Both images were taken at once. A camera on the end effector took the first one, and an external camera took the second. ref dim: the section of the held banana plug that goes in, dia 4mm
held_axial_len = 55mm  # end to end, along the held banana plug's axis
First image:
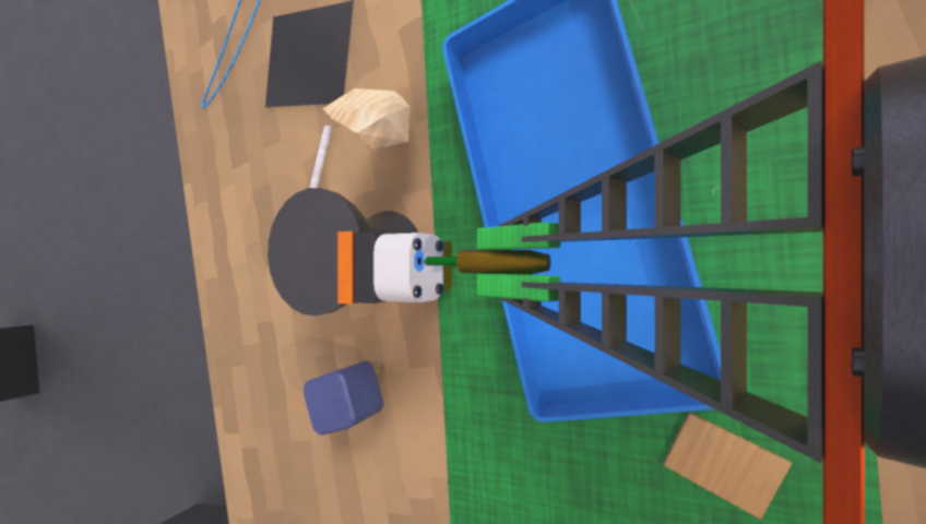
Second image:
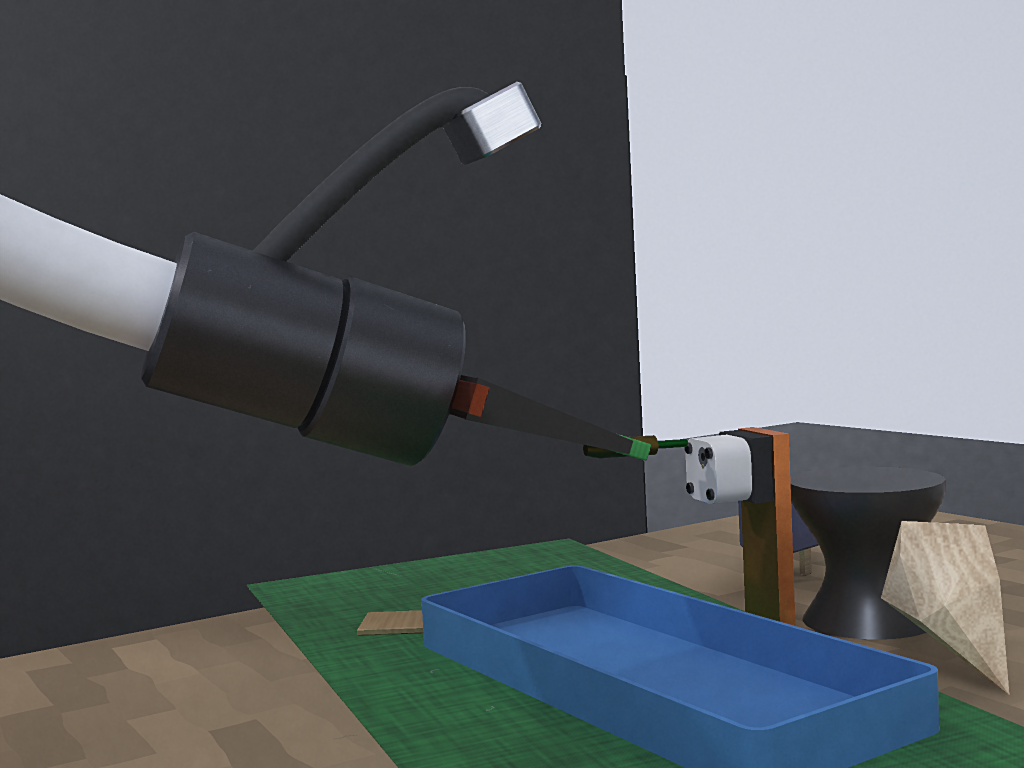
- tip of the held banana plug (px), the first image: [426, 261]
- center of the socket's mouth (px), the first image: [419, 261]
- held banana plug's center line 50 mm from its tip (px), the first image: [537, 262]
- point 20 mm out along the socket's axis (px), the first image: [457, 261]
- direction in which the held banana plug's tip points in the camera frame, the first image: [-0.89, -0.01, 0.46]
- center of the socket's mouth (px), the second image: [702, 456]
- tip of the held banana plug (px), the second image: [687, 442]
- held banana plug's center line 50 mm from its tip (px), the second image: [594, 448]
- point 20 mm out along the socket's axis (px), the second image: [666, 460]
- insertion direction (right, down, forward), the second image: [0.95, -0.08, 0.32]
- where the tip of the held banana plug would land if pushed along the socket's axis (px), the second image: [702, 441]
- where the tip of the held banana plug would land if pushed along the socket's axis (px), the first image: [409, 261]

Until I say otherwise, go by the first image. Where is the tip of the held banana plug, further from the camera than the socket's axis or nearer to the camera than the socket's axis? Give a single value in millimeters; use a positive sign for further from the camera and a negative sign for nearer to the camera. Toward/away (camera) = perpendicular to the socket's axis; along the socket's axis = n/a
-7.9

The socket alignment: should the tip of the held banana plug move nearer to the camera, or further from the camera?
further

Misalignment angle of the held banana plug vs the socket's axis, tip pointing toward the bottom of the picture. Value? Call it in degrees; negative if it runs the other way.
-1

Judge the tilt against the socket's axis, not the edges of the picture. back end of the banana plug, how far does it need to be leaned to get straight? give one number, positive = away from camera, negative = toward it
+2°

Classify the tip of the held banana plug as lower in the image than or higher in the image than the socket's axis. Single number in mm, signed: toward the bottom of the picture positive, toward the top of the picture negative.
0.0

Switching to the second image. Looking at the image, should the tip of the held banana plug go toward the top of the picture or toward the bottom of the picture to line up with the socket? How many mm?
down, 7.8 mm

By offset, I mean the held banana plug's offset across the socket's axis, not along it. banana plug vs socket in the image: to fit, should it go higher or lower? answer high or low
low
